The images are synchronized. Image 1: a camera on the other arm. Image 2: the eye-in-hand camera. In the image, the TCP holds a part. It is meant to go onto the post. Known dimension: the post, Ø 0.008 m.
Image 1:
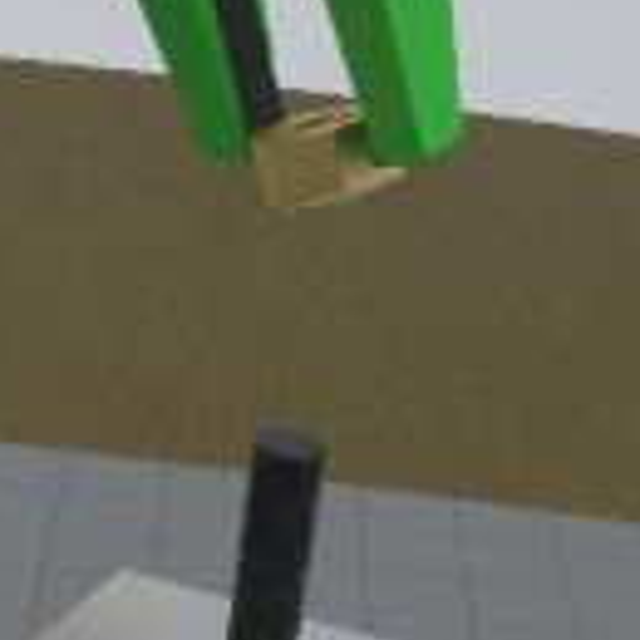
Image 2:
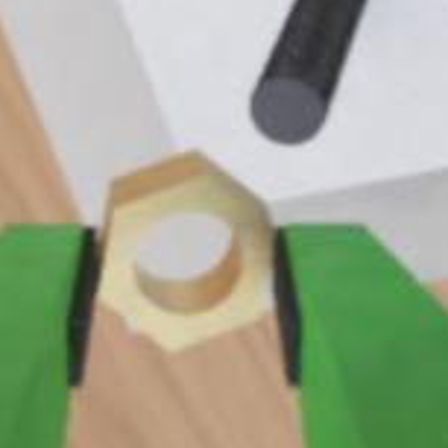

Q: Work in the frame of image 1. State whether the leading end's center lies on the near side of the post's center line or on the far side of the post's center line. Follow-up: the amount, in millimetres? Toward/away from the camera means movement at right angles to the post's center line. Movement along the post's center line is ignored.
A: near side, 5 mm

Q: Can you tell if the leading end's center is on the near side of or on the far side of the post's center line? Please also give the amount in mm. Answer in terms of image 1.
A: near side, 5 mm

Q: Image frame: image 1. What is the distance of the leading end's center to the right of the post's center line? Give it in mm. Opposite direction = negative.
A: 1

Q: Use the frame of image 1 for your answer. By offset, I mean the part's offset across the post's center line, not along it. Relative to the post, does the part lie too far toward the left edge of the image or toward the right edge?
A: It lies too far toward the right edge.

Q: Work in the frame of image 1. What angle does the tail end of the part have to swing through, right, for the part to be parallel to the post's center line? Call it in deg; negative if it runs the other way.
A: 21
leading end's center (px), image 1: (334, 189)
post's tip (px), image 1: (290, 441)
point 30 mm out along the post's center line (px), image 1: (326, 158)
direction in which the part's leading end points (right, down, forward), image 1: [0.28, 0.91, 0.30]
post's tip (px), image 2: (286, 112)
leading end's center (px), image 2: (179, 230)
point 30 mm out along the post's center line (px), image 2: (219, 280)
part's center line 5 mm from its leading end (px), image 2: (185, 255)
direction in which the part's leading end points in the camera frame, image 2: [-0.10, -0.26, 0.96]
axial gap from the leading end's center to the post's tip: 28 mm
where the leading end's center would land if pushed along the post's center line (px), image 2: (248, 80)
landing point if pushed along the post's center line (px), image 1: (299, 458)
